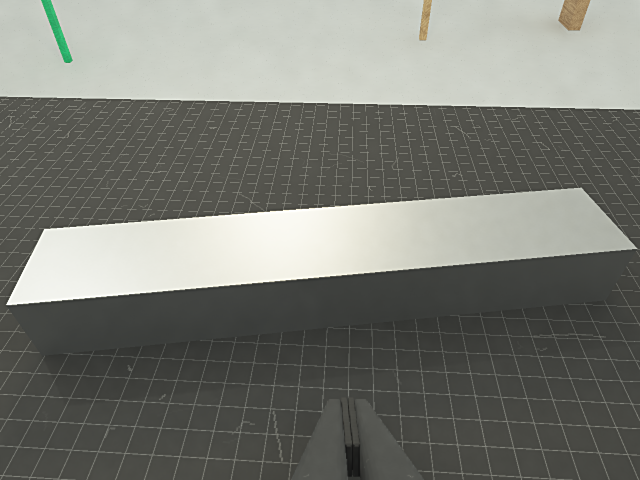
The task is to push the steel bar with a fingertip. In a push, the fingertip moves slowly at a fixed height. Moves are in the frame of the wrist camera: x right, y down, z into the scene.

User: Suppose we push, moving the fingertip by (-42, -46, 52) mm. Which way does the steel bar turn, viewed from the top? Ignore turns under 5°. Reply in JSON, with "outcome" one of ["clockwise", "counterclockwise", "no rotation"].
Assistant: {"outcome": "clockwise"}

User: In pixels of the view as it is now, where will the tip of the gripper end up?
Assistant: (238, 253)

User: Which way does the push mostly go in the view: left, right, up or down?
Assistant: up
